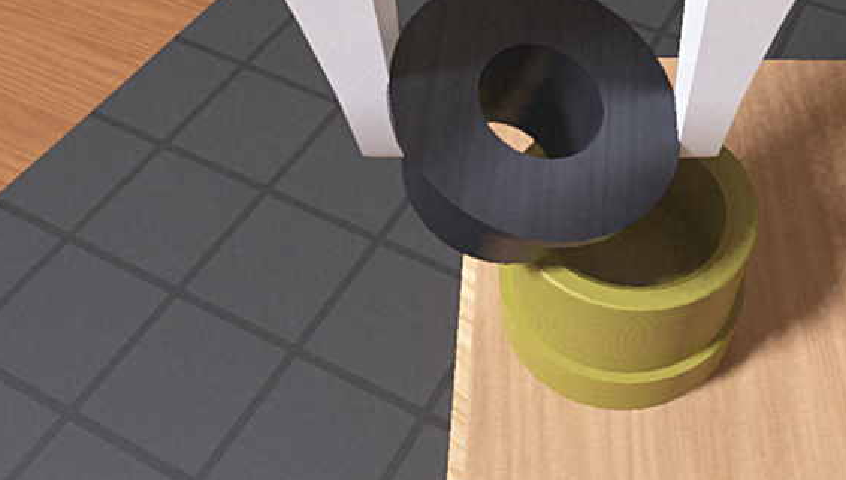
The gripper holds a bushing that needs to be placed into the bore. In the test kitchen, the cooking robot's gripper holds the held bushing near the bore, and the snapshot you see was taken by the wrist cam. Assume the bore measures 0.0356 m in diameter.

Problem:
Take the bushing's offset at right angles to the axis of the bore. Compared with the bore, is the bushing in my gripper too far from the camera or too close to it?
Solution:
It's too close to the camera.
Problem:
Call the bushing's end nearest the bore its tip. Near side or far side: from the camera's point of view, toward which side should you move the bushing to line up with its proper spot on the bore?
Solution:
Far side
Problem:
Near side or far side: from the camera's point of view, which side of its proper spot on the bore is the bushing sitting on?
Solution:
Near side
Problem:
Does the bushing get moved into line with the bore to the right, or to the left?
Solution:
right
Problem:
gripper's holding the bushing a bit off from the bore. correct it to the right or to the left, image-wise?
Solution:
to the right
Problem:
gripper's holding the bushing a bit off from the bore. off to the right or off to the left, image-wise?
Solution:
to the left
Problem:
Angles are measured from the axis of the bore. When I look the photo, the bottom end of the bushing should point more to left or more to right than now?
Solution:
right
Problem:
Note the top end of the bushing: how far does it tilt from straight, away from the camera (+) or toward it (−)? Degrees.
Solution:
-10°
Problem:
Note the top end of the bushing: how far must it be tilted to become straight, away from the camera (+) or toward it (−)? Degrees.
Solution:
10°
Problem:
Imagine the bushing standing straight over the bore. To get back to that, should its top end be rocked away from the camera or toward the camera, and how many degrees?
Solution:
Away from the camera, 10 degrees.
